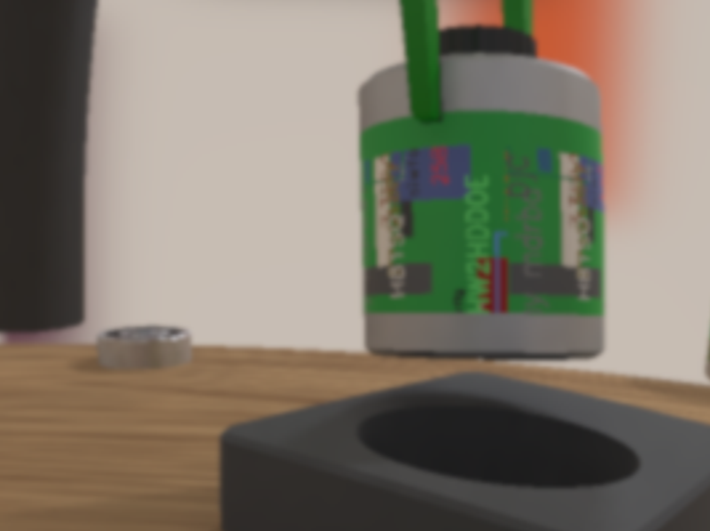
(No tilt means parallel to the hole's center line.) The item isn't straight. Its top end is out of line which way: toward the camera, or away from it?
away
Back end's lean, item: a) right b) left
b
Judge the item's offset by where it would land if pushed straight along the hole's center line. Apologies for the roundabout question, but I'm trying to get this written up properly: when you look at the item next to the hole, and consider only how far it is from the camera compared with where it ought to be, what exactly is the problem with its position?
It's too far from the camera
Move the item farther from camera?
No
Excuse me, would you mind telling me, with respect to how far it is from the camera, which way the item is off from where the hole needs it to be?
Too far from the camera
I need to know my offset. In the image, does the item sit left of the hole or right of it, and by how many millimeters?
Left of it, 5.6 mm
